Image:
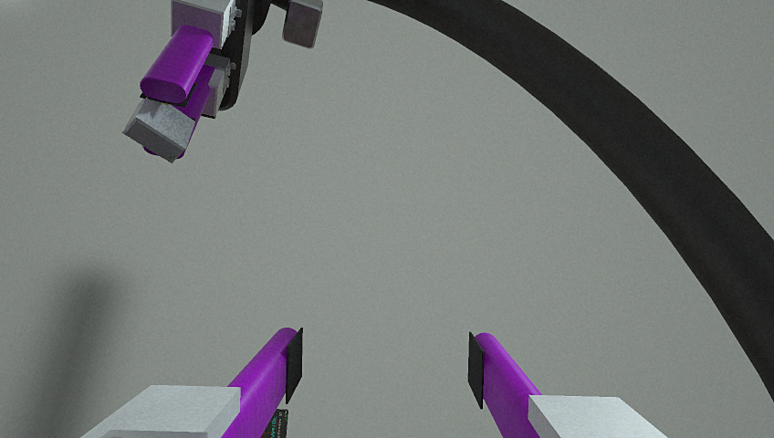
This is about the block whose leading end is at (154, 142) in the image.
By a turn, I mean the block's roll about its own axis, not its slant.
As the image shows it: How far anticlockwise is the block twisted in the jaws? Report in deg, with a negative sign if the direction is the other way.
-31
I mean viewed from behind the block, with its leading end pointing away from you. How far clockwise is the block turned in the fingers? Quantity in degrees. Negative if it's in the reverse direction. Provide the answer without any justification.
-31
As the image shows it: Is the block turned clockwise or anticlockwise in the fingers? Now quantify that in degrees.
clockwise, 31°
